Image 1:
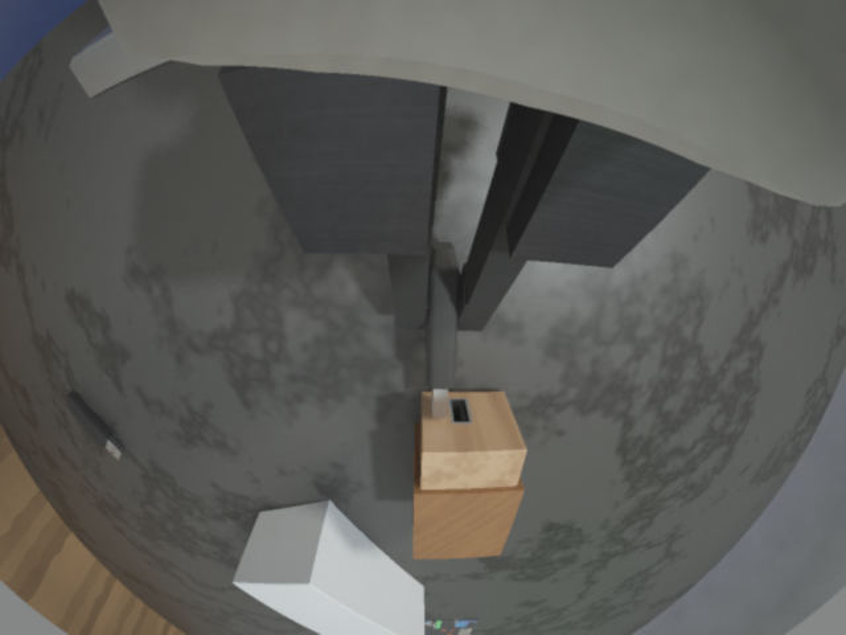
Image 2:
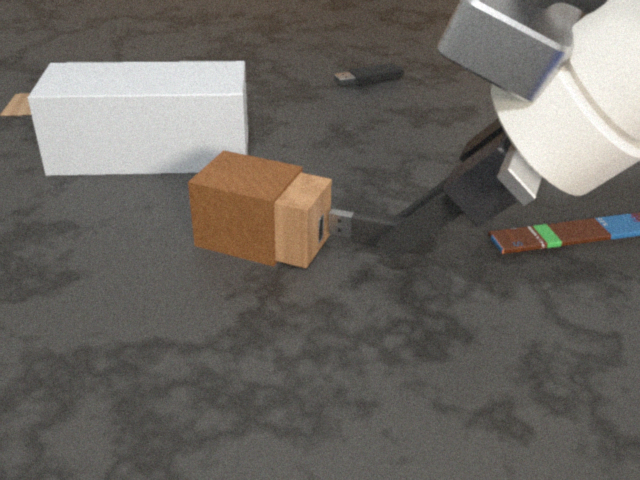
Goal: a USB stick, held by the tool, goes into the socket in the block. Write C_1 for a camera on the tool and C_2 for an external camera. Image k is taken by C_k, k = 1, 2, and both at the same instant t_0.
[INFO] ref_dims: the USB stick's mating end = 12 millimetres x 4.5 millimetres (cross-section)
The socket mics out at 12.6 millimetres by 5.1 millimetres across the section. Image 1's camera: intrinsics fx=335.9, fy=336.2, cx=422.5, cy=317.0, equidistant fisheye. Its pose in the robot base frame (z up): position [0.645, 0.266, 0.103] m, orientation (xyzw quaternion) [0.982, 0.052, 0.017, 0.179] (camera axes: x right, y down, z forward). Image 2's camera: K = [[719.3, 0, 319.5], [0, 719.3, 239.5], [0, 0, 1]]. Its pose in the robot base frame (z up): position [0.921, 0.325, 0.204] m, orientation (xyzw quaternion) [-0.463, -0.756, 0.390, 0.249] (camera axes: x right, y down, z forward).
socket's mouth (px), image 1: (459, 410)
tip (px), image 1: (438, 406)
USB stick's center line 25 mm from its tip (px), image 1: (440, 337)
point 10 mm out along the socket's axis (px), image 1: (462, 384)
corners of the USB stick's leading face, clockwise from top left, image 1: (431, 395), (444, 395), (447, 418), (432, 418)
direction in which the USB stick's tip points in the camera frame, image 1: [0.00, 0.92, 0.39]
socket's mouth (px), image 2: (321, 228)
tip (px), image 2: (330, 221)
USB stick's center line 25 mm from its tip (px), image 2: (380, 230)
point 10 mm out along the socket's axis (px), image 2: (340, 233)
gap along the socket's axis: 2 mm
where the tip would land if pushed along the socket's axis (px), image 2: (326, 220)
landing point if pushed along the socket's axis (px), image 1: (438, 411)
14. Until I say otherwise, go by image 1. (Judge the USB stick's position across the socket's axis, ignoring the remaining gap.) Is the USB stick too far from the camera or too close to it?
Too close to the camera, by 1 mm.
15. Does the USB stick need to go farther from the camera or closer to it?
Farther from the camera, by 1 mm.
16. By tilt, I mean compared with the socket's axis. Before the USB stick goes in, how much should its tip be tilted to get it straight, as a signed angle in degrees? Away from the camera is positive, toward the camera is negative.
-2°
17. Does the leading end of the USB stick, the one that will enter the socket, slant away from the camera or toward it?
away
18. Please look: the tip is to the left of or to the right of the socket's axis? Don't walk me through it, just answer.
left
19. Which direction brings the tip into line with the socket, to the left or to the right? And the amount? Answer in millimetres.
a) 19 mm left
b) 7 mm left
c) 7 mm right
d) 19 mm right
c
